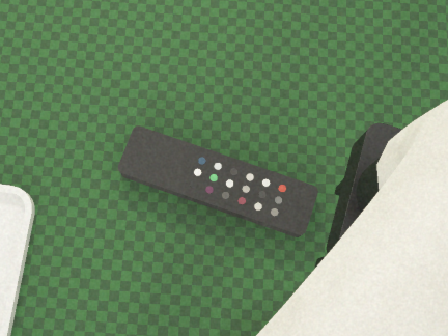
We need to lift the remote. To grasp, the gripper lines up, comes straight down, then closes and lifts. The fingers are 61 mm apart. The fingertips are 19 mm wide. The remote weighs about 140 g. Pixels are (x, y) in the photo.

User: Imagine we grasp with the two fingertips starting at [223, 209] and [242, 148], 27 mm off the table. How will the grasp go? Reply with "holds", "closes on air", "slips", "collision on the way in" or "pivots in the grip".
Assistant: closes on air
